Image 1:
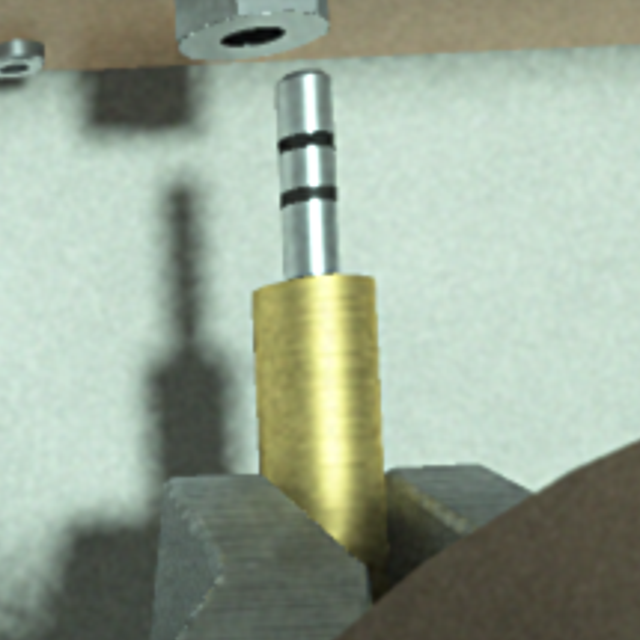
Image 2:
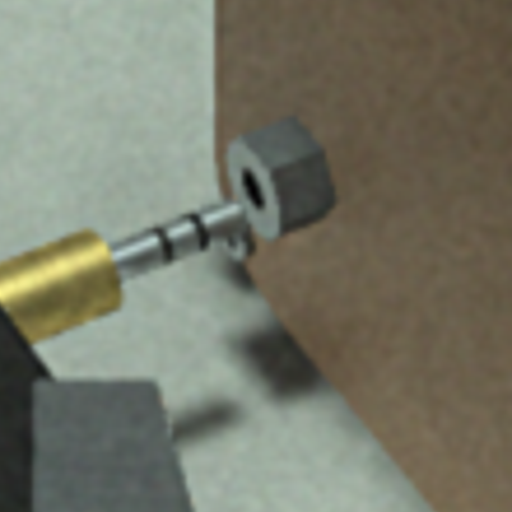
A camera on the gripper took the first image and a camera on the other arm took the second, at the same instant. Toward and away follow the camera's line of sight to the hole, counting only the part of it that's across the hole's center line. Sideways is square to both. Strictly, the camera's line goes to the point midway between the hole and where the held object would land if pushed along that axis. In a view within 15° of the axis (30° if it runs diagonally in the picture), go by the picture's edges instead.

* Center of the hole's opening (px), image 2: (253, 189)
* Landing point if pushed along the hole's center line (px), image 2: (270, 202)
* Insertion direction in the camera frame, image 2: [0.89, -0.30, 0.35]
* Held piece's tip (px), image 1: (303, 75)
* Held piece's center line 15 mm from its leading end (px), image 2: (91, 273)

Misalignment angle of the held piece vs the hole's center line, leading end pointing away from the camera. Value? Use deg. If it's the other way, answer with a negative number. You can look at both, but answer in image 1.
0
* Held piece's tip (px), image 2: (240, 213)

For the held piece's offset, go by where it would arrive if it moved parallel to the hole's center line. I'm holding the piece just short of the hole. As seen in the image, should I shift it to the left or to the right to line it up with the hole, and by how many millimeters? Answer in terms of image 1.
To the left, 3.0 mm
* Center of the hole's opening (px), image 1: (252, 36)
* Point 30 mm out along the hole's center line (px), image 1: (271, 487)
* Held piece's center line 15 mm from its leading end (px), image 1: (313, 302)
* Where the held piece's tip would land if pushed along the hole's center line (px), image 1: (301, 29)
